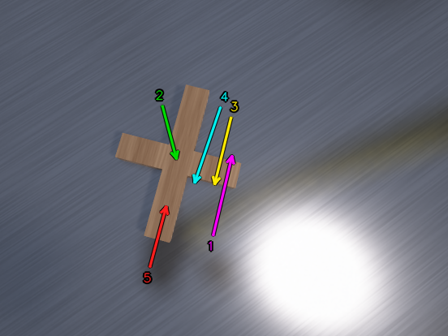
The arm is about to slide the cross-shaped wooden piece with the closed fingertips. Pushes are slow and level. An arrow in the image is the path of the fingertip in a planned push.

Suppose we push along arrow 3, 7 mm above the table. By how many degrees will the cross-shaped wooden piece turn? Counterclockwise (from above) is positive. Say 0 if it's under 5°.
-30
